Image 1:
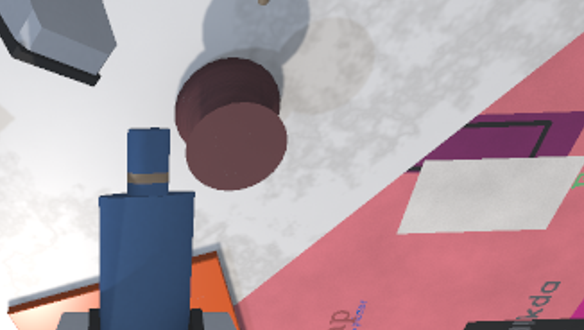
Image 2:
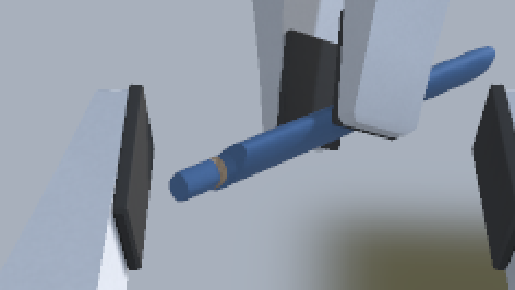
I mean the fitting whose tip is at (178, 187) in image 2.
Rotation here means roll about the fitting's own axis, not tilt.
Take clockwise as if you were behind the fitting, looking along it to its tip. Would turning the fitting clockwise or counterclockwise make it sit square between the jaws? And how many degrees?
Counterclockwise, 20°
